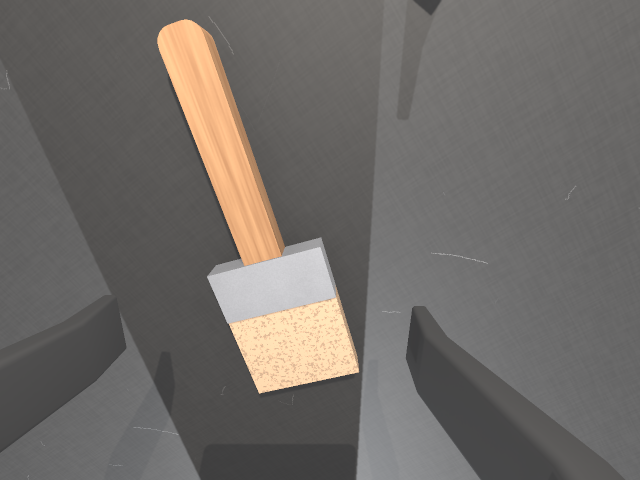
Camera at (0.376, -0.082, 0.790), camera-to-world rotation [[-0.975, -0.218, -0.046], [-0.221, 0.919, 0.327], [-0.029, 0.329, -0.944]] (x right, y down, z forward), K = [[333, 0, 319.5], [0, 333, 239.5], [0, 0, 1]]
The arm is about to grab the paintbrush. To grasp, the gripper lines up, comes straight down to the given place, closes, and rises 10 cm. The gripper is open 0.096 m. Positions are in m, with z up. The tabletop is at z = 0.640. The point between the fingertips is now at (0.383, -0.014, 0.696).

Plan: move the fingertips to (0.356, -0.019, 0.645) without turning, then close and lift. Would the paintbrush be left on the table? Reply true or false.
true

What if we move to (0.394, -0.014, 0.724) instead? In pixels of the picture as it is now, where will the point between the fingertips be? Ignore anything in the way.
(200, 384)

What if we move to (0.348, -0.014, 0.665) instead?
(358, 303)
